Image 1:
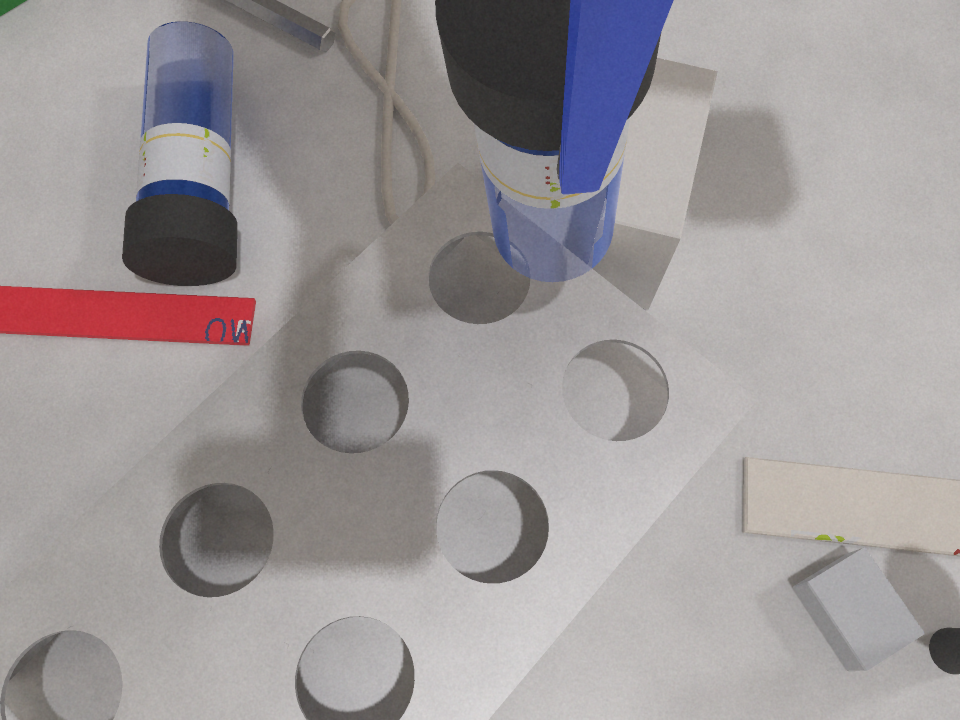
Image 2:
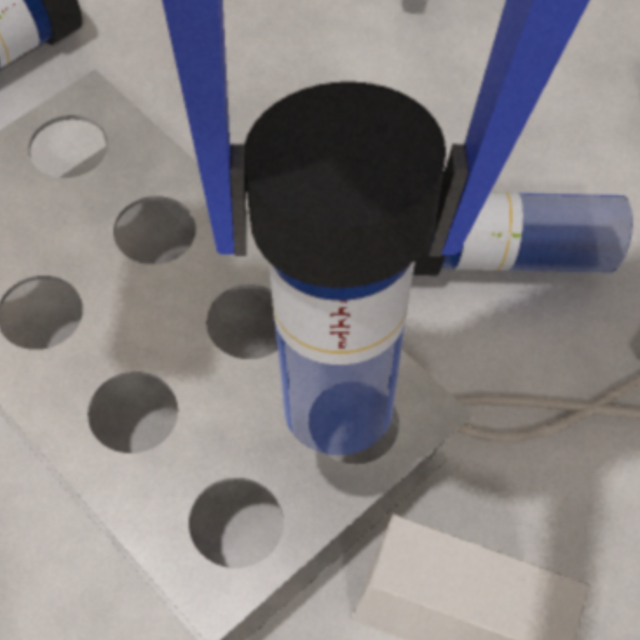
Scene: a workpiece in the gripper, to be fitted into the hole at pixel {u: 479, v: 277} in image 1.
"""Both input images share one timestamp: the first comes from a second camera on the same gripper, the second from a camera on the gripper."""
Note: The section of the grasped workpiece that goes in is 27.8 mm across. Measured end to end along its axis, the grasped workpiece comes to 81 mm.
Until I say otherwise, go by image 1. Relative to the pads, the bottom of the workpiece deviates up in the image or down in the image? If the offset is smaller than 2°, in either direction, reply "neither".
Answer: up
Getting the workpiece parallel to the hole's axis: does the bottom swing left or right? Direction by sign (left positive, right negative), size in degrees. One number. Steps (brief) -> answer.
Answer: Bottom at [553, 227]
50 mm back along its center line: [551, 112]
If it were straight, that would be at [575, 92]
The difference has a component of 22.8 px left
At about 5.61 px/mm, that's 22.8 / 5.61 = 4.1 mm
Its tail end leans asin(4.1 / 50) = 5° that way, so its bottom points right
So: 5
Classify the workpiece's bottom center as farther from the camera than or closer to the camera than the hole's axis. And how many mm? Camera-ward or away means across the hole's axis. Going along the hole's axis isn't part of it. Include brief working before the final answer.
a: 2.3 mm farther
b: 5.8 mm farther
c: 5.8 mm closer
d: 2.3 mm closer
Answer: Image 1: bottom at [553, 227], hole at [479, 277]
Image 2: bottom at [338, 409], hole at [353, 422]
Let g be the gap along the axis, d the offset away from image 1's camera, and s the offset to the right in image 1
s ≈ 17.5 mm
In image 1 it looks 11.6 mm out along the axis: 0.43 g + 0.9 d - 0.07 s = 11.6
In image 2 it looks -4.6 mm across the axis (right is positive): 1.0 d + 0.07 s = -4.6
Solving: g = 42.0 mm, d = -5.8 mm
So: c
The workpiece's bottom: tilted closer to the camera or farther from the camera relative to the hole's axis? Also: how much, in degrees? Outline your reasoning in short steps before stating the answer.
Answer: If it were straight, the workpiece would be seen about 29° from end-on
It's seen about 24° from end-on
Its tail end leans 29 - 24 = 5° closer to the camera, so its bottom points farther from the camera
So: farther, 5°
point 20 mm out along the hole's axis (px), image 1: [479, 243]
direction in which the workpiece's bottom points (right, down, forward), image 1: [0.09, 0.27, 0.96]
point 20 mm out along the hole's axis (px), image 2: [360, 392]
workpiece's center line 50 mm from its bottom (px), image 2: [340, 277]
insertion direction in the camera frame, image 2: [0.00, 0.34, 0.94]
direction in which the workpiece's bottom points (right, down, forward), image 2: [0.07, 0.43, 0.90]
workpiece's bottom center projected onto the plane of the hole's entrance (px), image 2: [326, 470]
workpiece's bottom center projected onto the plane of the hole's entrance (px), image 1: [540, 301]
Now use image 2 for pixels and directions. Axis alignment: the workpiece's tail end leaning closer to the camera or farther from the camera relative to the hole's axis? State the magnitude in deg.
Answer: farther, 4°
